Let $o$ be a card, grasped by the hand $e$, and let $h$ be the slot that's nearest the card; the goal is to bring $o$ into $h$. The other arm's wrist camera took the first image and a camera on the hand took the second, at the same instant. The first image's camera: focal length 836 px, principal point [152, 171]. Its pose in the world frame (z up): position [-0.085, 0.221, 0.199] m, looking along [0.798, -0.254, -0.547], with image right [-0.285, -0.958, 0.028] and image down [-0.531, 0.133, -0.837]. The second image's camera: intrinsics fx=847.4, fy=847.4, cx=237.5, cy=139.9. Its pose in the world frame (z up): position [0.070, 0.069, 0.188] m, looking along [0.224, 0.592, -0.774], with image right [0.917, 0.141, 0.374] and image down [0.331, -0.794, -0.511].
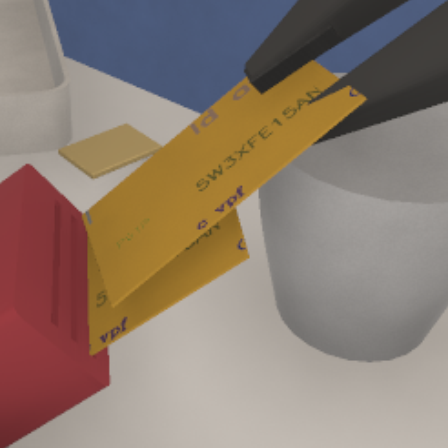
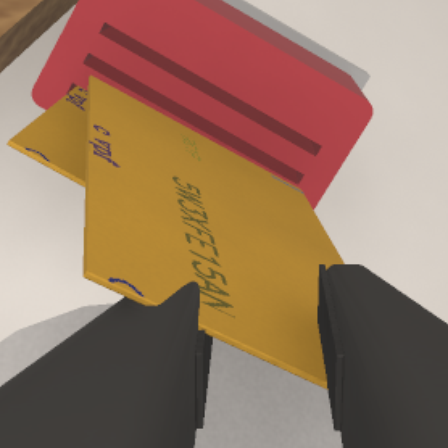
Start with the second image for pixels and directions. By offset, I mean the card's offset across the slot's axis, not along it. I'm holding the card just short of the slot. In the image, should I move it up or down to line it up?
up
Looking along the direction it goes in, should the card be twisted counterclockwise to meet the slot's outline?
Yes.
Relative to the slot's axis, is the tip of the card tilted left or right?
Left
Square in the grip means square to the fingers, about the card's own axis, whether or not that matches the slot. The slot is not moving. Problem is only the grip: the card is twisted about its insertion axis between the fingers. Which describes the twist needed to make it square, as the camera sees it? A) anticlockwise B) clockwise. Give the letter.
A
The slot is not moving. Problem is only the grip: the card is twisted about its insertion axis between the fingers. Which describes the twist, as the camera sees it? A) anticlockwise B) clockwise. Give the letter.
B
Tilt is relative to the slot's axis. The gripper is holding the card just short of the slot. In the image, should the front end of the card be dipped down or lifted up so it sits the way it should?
down
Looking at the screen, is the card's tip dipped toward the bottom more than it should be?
No
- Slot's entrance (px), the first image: [74, 272]
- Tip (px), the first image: [95, 257]
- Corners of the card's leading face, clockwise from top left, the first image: [81, 217], [83, 219], [112, 305], [109, 303]
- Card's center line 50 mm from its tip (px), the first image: [226, 148]
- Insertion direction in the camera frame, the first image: [-0.79, 0.54, 0.28]
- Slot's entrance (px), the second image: [194, 119]
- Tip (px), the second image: [199, 136]
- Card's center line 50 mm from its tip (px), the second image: [234, 236]
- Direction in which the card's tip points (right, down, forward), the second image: [-0.16, -0.33, 0.93]
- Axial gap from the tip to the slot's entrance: 7.4 mm
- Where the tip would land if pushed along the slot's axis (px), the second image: [201, 129]
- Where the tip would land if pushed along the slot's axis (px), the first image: [76, 269]
